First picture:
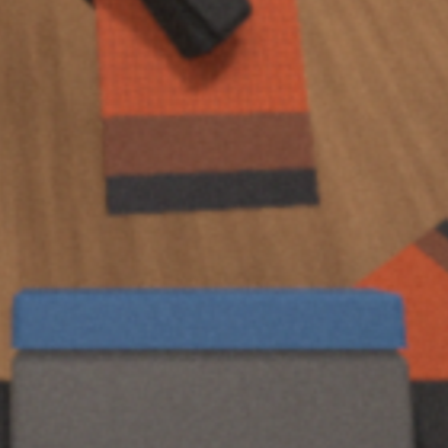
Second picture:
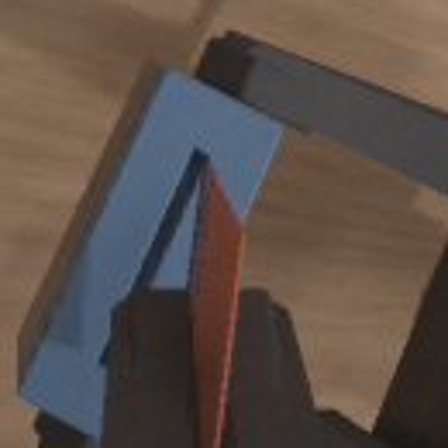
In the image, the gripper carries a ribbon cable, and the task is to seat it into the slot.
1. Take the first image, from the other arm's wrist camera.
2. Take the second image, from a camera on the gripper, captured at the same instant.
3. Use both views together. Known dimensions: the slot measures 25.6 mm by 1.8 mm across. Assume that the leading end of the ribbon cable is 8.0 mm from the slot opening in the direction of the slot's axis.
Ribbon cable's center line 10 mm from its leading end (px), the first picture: (207, 114)
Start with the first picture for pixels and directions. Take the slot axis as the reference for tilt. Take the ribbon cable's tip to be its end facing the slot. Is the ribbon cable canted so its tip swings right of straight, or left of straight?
Right
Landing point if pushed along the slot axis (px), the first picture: (219, 292)
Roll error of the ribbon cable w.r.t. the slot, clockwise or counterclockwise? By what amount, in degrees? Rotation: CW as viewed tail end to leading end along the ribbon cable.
18° counterclockwise
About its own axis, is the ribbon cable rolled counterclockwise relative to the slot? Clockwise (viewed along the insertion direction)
Yes
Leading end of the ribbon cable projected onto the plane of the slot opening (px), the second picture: (182, 257)
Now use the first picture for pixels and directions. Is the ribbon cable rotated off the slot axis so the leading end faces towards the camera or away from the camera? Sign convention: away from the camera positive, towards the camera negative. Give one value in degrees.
-1
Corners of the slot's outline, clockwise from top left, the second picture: (194, 148), (207, 155), (111, 371), (97, 363)
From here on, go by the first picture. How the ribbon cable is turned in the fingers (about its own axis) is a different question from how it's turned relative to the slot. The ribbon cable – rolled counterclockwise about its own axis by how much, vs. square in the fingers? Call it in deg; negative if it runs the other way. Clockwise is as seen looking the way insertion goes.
-8
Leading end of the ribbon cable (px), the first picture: (216, 210)
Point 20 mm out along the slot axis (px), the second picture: (172, 299)
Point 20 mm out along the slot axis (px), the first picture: (196, 97)
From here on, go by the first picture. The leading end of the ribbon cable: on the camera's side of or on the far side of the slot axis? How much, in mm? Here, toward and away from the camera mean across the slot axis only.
3 mm to the camera's side
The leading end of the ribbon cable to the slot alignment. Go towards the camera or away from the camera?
Away
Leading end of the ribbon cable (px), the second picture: (190, 272)
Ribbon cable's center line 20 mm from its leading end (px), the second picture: (206, 328)
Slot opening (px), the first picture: (202, 290)
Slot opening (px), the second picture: (153, 257)
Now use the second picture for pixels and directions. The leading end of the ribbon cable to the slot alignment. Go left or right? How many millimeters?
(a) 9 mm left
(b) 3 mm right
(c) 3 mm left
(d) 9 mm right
c
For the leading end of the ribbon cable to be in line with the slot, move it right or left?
Left
